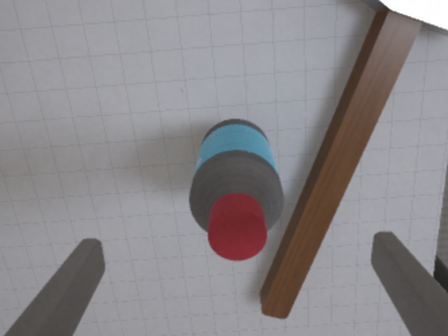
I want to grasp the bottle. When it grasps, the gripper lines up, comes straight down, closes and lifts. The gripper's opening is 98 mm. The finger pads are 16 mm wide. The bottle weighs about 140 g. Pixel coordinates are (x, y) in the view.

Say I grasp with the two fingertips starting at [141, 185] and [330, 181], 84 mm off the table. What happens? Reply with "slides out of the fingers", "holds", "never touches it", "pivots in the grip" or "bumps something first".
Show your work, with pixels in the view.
Way in: clear.
The fingers overlap it by 23 mm from their tips.
They meet a corner or a slope.
That's too steep for friction to hold.
Answer: slides out of the fingers
